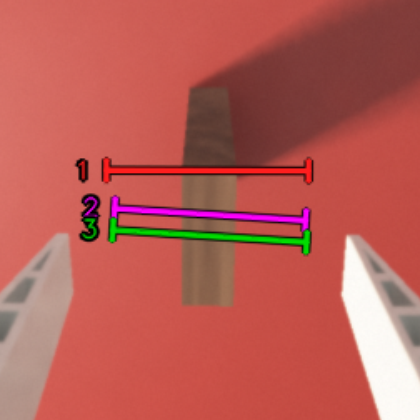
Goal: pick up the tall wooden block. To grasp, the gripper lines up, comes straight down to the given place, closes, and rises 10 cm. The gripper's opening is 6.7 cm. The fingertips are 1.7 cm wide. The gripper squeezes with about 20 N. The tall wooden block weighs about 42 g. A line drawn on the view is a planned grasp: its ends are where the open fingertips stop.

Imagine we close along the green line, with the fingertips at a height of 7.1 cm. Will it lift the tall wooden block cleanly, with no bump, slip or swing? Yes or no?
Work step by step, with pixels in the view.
Open fingertips: (112, 230) and (306, 242)
Way in: clear.
The fingers overlap it by 0.5 cm from their tips.
Width at the pads: 1.8 cm
Once gripped, the pads press on it head-on.
Weight: about 42 g
Center of mass: (208, 180), 0.2 cm horizontally from the middle of where it's gripped
The pads can hold that.
Answer: Yes
